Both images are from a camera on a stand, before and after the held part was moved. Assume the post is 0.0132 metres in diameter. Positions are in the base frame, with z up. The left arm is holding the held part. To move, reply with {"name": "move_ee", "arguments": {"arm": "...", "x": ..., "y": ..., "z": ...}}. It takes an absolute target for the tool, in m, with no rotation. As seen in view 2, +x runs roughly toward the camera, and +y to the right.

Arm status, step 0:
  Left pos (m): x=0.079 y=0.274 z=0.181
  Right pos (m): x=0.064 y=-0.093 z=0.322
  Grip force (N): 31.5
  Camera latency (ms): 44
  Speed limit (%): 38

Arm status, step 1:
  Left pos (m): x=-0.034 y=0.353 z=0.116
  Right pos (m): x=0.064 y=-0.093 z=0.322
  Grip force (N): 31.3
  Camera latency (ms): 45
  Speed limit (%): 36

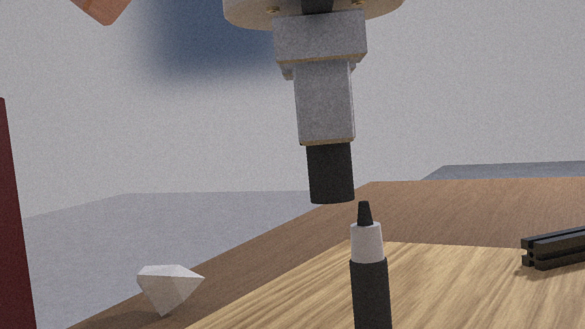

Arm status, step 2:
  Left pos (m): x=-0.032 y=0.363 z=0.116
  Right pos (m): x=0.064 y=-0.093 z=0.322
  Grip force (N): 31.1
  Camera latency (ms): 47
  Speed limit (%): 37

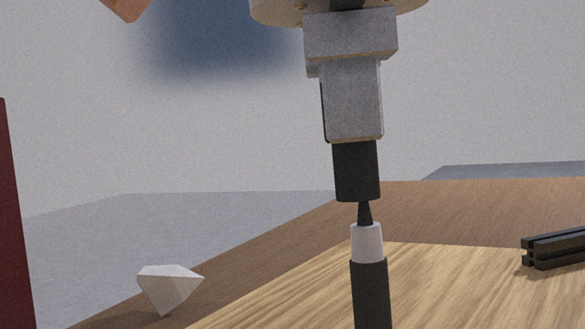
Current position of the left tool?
x=-0.032 y=0.363 z=0.116
